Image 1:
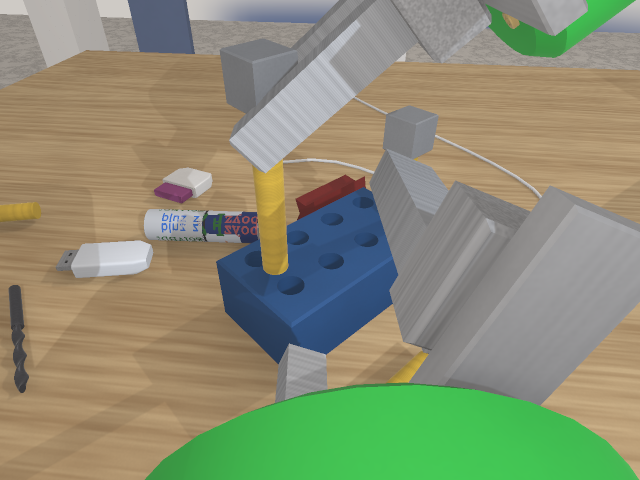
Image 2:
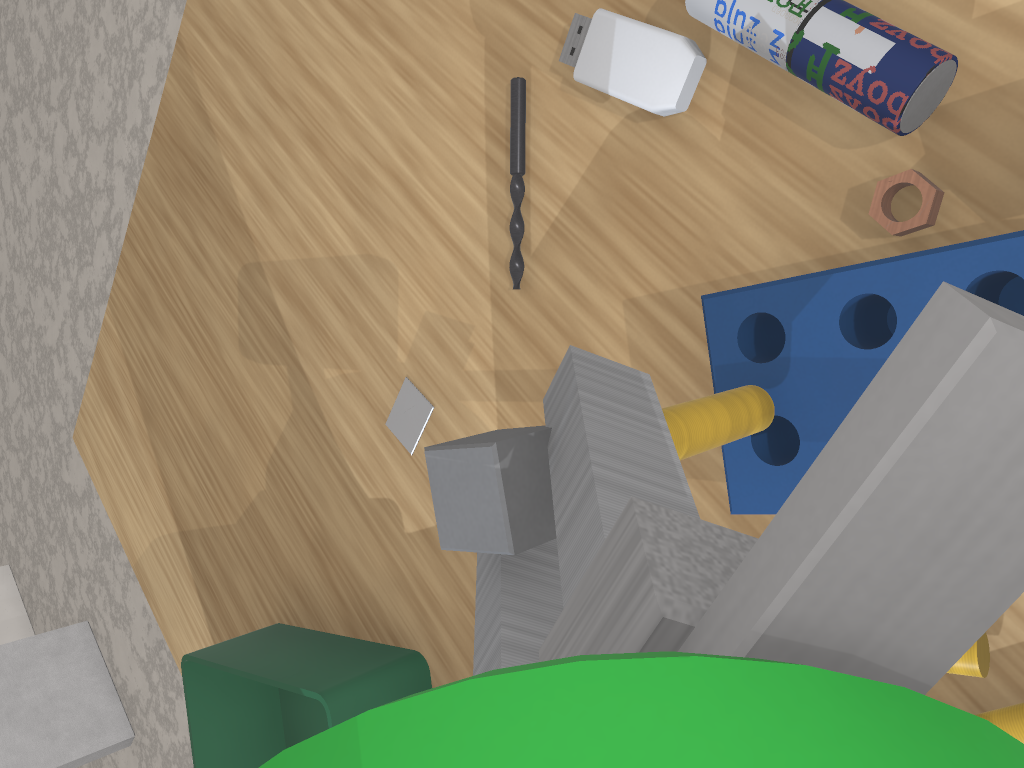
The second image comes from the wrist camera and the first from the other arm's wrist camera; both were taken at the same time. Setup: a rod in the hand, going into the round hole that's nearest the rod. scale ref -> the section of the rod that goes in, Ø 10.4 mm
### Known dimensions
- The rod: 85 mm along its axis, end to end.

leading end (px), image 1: (275, 265)
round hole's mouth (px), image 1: (290, 285)
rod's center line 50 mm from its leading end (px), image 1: (267, 158)
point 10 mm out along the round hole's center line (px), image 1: (290, 266)
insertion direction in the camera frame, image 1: [-0.01, 0.80, 0.61]
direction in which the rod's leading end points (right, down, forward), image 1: [-0.01, 0.76, 0.65]
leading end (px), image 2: (752, 408)
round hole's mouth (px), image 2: (774, 440)
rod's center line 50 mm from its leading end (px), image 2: (612, 452)
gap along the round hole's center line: 6 mm
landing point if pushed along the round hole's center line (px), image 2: (764, 405)
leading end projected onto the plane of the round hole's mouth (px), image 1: (276, 277)
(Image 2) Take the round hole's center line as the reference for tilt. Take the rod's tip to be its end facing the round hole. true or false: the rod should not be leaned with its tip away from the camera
false
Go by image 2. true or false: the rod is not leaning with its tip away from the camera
true
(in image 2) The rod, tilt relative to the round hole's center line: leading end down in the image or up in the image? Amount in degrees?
up, 2 degrees
